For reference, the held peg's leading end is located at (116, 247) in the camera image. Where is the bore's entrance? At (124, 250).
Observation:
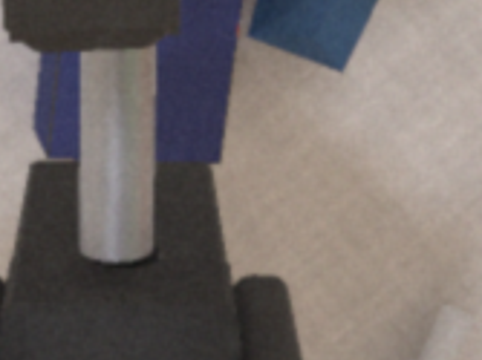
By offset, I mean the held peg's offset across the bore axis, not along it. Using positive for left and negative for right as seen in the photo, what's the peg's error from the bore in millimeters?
+0.7 mm
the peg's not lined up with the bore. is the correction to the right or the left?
to the right
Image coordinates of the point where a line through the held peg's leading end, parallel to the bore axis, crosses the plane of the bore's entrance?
(115, 273)
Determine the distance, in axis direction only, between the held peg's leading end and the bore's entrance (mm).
2.4 mm
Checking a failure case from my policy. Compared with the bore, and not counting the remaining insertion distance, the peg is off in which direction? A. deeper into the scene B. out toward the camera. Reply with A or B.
B
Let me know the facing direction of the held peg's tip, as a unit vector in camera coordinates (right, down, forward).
[-0.01, 0.98, 0.19]
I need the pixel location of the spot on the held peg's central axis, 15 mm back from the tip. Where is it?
(118, 75)
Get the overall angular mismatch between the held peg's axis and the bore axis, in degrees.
2°
